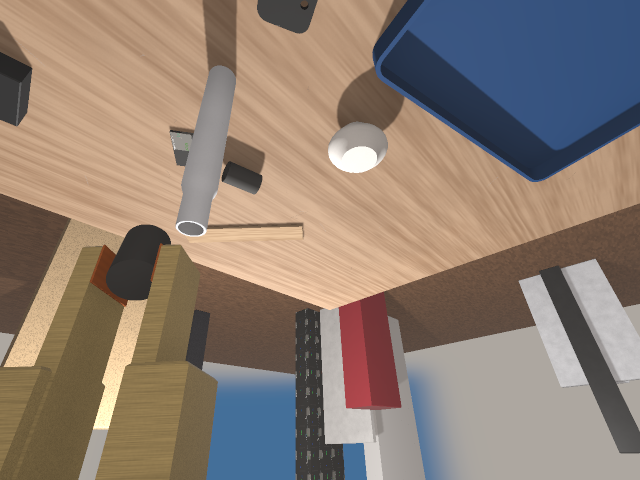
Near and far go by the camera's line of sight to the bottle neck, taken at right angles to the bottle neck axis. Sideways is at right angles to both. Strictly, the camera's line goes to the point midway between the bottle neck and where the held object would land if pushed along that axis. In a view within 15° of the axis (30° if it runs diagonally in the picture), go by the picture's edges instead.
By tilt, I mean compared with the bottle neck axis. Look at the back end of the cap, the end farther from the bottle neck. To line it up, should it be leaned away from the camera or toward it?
Away

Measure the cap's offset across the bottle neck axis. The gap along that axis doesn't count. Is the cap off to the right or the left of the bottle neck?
It's off to the left.

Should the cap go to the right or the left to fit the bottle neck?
It should go to the right.

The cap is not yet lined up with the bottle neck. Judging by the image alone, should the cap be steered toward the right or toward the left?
Toward the right
